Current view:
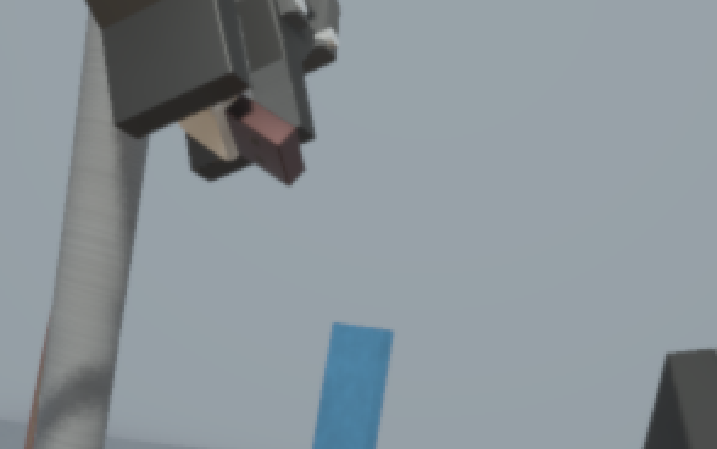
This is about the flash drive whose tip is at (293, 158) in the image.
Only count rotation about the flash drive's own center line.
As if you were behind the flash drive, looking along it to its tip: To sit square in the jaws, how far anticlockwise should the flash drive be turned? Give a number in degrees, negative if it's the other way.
-22.5

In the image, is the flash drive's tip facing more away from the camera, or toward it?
toward

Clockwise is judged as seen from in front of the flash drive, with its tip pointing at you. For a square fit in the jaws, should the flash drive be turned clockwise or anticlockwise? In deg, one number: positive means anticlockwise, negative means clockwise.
22.5

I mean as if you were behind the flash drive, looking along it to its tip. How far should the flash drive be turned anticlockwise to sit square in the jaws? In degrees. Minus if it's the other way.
-22.5

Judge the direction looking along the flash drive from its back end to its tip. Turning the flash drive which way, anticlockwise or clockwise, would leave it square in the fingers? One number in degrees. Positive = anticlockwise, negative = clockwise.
-22.5
